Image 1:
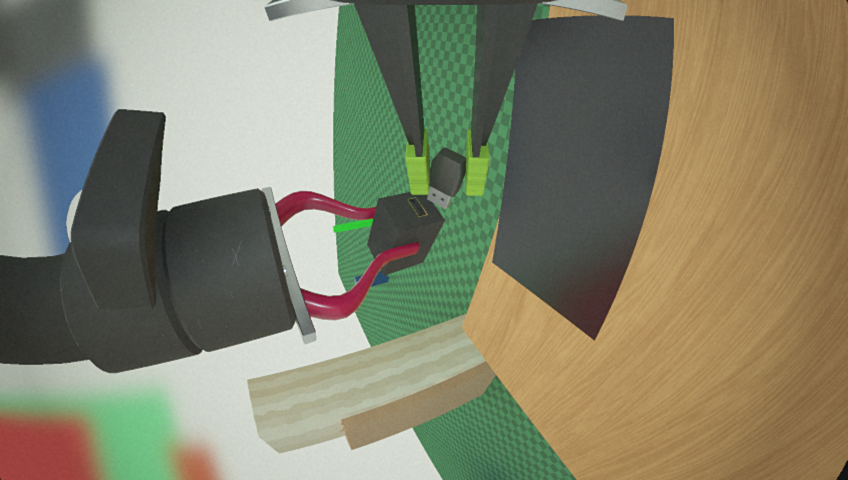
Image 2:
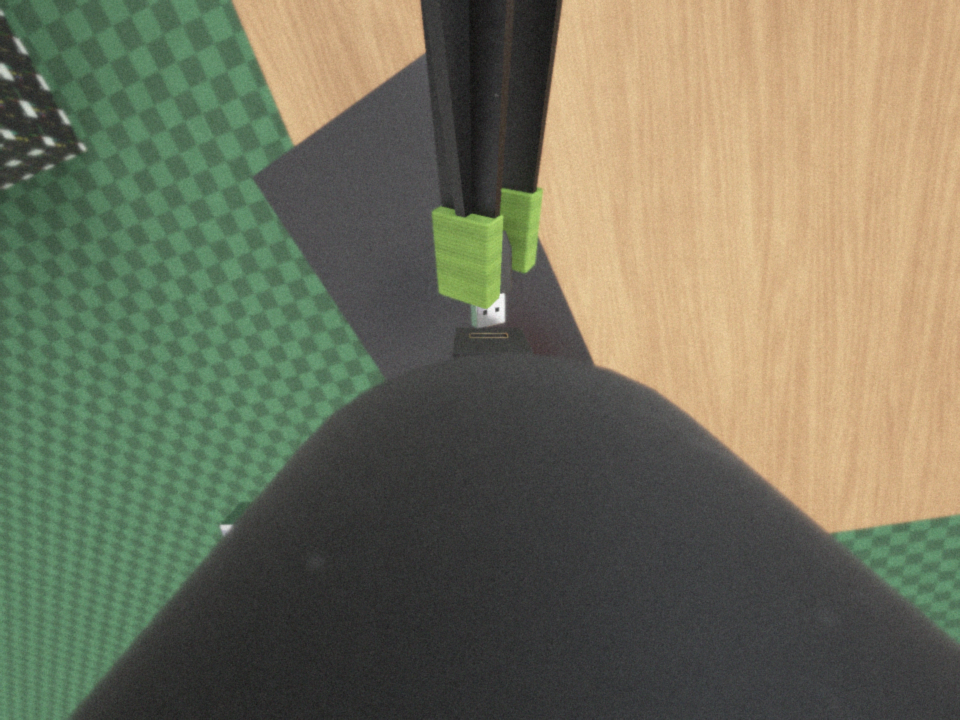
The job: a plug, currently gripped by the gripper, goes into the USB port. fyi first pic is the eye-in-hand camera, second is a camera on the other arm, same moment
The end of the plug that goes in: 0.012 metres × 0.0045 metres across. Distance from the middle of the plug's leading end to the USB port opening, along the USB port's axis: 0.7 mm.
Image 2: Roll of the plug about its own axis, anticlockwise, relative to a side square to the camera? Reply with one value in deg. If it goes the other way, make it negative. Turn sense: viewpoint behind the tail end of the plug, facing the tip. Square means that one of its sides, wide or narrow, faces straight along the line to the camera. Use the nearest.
32

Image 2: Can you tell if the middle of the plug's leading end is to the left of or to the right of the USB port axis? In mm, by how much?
0.1 mm left

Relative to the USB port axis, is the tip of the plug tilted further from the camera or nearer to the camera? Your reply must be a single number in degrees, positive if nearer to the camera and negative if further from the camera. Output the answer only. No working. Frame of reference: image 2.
-6

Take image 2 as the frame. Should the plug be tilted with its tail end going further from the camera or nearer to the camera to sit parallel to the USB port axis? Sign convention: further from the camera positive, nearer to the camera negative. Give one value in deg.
6

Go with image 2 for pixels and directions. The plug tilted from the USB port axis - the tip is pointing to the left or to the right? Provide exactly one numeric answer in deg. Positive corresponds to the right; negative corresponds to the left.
2

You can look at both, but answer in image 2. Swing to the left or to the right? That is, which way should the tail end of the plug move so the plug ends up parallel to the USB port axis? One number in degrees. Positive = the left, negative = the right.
-2

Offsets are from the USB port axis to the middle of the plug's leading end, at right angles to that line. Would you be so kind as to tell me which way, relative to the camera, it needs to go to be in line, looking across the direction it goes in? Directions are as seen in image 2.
Toward the camera

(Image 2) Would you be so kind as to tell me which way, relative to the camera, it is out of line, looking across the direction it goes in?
Away from the camera

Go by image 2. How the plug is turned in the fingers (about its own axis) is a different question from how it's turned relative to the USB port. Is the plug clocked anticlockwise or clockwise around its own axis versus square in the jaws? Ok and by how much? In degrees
26° clockwise

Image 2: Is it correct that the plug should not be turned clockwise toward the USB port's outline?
No

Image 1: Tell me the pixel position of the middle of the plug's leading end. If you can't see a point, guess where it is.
[437, 202]

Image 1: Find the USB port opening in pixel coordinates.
[417, 206]

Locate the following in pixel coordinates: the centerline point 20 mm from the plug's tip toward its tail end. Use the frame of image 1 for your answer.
[446, 175]

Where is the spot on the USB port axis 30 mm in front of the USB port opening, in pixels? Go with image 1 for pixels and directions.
[434, 164]

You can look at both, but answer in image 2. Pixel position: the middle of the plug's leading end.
[488, 324]

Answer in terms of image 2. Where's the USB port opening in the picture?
[488, 335]

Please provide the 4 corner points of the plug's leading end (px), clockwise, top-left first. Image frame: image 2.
[471, 325], [498, 319], [504, 322], [477, 329]

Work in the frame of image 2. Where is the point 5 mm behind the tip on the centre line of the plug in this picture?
[488, 311]

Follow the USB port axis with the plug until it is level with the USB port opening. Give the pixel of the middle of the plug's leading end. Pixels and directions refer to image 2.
[488, 325]

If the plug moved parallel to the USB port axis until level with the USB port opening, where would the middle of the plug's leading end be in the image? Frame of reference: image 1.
[437, 202]
